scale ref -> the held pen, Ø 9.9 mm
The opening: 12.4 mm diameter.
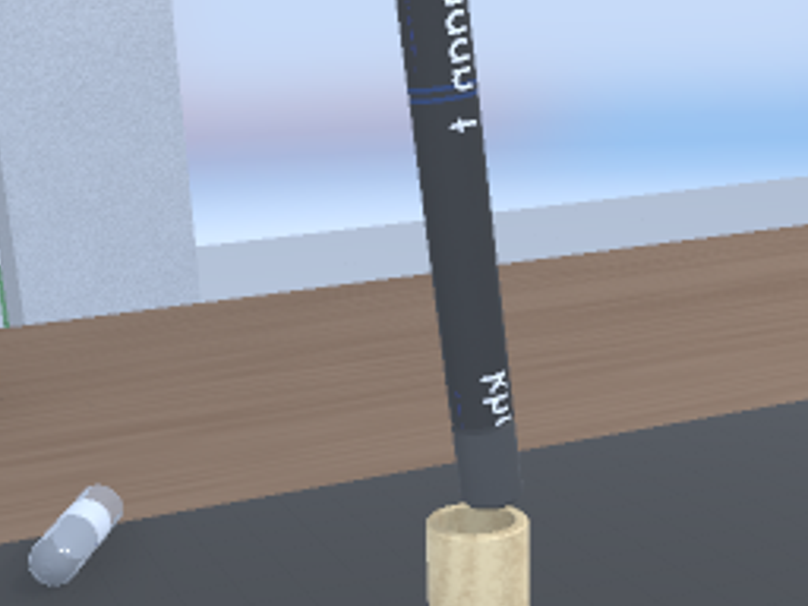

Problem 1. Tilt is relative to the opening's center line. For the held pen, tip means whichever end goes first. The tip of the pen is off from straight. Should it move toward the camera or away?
toward

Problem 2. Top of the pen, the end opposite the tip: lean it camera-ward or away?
Away

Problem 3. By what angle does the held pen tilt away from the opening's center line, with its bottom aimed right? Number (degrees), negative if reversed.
+5

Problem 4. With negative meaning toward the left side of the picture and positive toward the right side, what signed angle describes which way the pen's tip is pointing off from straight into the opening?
+5°

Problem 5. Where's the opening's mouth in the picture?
[476, 519]

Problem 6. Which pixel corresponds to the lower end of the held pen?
[492, 500]

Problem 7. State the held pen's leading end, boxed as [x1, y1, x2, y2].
[467, 490, 517, 510]

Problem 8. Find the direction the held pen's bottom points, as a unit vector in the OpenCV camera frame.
[0.14, 0.90, 0.41]

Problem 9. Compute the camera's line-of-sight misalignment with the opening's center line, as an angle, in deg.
69

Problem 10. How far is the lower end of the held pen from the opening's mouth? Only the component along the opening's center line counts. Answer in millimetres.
3.0 mm

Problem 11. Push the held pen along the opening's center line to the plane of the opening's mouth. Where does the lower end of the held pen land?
[492, 517]
